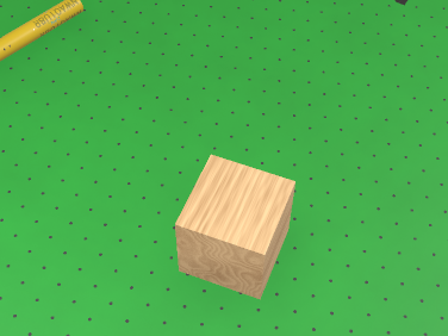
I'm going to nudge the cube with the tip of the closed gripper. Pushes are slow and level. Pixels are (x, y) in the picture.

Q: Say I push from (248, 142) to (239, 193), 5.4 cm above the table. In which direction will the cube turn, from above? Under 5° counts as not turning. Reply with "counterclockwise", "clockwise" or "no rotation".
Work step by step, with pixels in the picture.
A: In the picture, it goes mostly down.
The center of mass is at (235, 227). Projected to the push's height, it's at (236, 208).
The push's line passes through the center of mass.
Pushing down, through the center of mass, slides it with almost no turn.
Answer: no rotation
